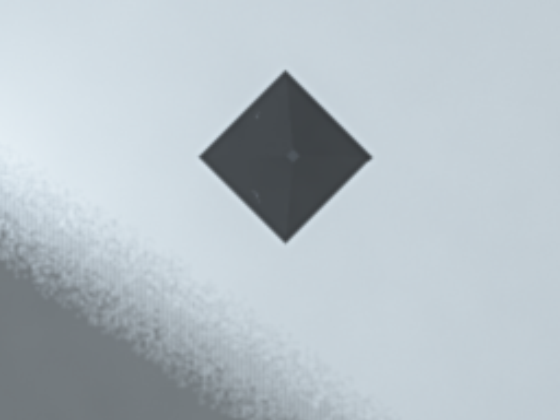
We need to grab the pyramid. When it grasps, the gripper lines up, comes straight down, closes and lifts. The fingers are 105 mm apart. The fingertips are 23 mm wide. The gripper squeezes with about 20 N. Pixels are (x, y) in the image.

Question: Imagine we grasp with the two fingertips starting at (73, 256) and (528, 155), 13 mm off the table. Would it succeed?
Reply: No.
